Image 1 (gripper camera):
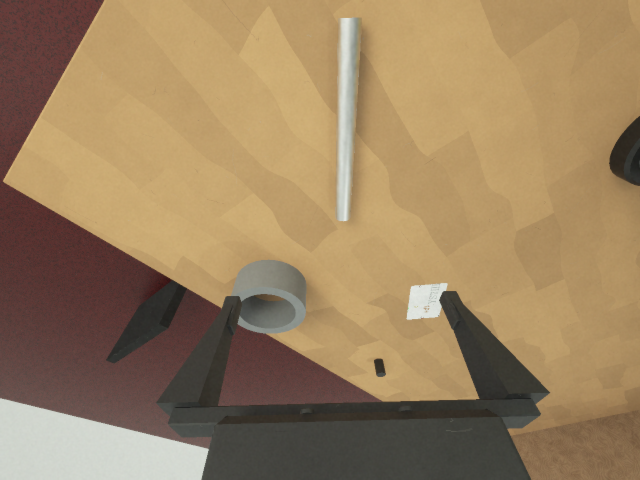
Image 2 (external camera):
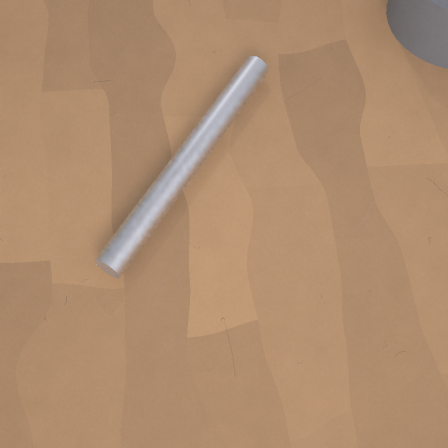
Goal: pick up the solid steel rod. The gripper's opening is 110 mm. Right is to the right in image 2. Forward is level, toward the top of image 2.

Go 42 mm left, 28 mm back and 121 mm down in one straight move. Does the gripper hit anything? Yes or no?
No
